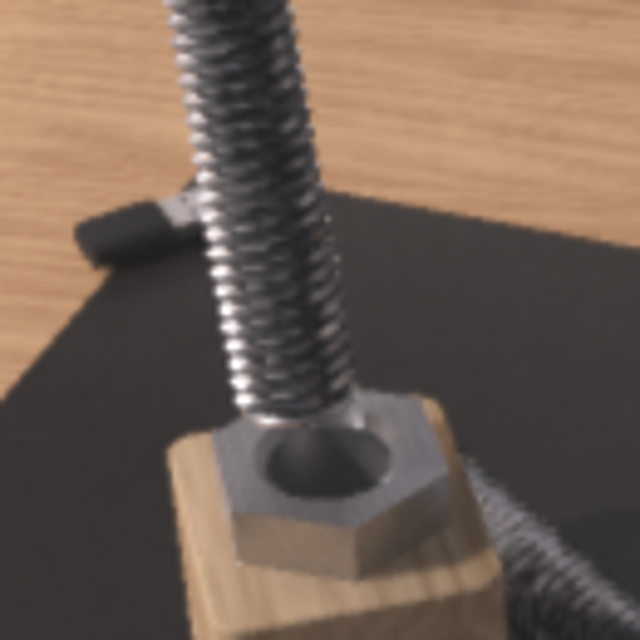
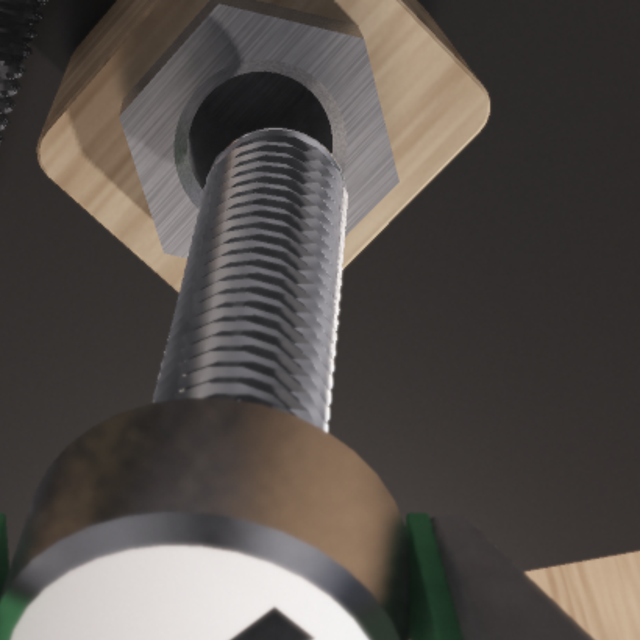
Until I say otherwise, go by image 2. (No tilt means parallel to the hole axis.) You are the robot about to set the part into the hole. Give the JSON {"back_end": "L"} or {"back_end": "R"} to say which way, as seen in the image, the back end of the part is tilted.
{"back_end": "L"}
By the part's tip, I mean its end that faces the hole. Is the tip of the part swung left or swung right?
It's swung right.
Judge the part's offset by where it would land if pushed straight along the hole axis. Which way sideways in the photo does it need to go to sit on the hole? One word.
left
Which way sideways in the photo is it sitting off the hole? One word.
right
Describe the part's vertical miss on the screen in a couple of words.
Too far down
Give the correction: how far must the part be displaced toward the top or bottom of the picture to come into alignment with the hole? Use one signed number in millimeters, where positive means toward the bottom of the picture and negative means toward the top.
-3 mm
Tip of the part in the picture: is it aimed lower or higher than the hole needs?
higher
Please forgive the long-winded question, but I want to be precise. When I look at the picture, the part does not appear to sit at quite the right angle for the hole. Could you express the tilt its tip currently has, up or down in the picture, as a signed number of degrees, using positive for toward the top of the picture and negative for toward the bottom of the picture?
+10°
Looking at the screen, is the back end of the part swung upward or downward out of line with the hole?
downward
